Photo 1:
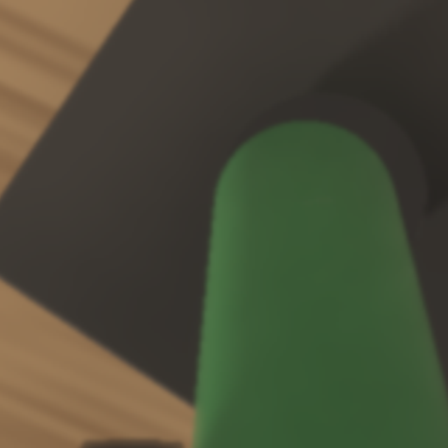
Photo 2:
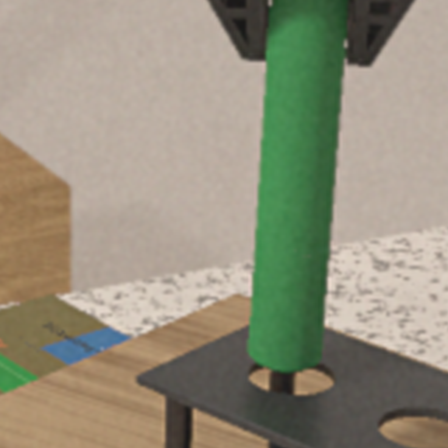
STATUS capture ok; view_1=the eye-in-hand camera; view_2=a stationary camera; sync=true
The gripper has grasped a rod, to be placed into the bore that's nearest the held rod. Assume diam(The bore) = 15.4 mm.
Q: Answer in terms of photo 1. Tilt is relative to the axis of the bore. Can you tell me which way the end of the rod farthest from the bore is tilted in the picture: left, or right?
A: Right

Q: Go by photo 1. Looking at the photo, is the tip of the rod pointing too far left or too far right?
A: It's pointing too far left.

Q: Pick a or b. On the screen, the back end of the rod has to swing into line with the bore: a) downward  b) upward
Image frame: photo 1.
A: b

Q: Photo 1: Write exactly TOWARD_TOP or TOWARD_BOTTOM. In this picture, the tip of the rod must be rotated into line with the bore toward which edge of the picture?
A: TOWARD_BOTTOM

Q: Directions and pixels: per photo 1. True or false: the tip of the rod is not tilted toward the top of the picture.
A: False

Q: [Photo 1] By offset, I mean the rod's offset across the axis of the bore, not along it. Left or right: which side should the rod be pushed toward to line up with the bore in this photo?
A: right

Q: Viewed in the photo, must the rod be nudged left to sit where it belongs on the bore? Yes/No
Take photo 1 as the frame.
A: No
